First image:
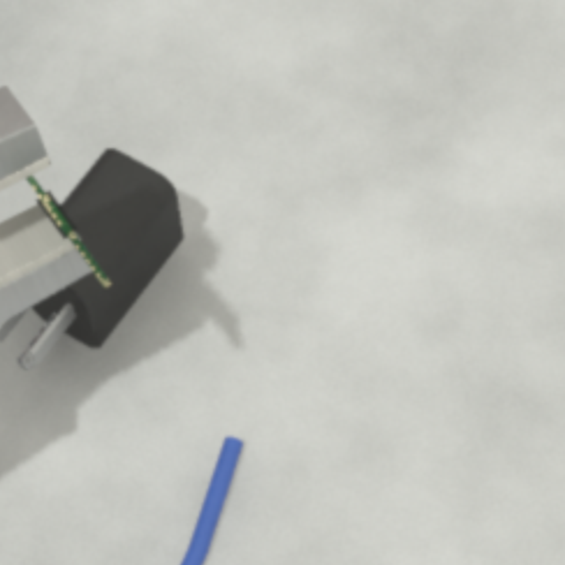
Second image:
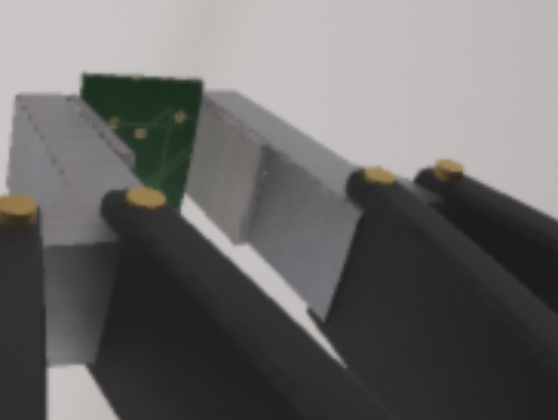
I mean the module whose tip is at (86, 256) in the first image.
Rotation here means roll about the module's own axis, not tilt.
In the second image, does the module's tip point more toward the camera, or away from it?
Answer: away
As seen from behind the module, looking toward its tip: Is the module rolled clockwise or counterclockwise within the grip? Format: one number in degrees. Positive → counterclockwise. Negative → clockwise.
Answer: -12
